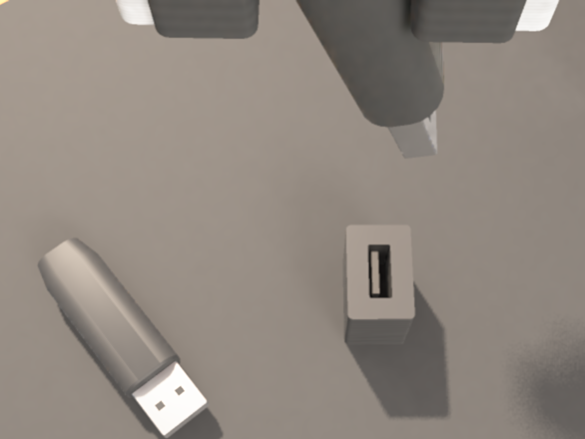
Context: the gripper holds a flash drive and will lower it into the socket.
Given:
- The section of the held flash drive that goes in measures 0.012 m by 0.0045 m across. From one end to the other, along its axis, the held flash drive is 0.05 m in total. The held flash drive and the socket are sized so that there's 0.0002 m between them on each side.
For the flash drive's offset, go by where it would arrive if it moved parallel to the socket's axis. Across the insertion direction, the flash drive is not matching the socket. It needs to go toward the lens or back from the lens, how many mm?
Back from the lens, 2.8 mm.

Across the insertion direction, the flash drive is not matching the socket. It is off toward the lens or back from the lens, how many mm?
Toward the lens, 2.8 mm.

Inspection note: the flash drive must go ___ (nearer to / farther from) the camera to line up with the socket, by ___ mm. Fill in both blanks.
Farther from, 2.8 mm

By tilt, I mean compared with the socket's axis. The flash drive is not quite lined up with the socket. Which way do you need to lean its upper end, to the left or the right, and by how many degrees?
To the right, 16°

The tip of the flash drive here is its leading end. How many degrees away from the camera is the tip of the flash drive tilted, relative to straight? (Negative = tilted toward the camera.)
10°
